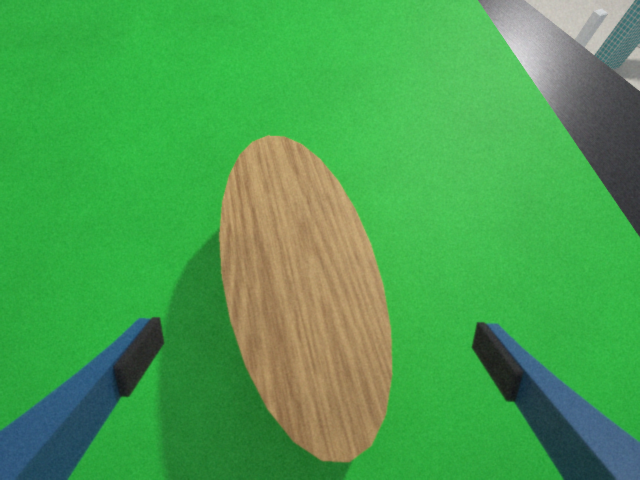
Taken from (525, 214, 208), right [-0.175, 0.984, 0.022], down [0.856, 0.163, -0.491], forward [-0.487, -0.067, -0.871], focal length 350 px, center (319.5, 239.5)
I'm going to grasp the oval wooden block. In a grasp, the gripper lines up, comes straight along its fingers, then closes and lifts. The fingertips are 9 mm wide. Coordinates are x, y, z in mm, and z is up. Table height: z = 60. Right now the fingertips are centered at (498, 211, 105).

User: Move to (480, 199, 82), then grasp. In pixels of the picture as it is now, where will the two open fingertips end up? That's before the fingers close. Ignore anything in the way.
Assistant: (174, 292) and (416, 296)

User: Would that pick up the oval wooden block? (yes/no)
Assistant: yes

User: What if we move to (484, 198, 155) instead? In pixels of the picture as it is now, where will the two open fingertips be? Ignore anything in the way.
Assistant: (29, 174) and (505, 184)
